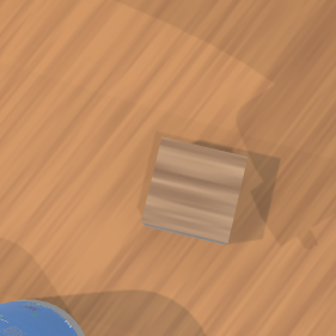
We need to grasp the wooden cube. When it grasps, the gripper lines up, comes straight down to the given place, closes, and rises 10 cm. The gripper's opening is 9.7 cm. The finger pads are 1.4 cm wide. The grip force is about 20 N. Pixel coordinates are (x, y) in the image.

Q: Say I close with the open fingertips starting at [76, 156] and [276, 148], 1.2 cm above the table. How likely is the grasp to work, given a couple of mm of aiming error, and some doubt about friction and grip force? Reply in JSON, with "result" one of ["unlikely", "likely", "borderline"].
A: {"result": "borderline"}
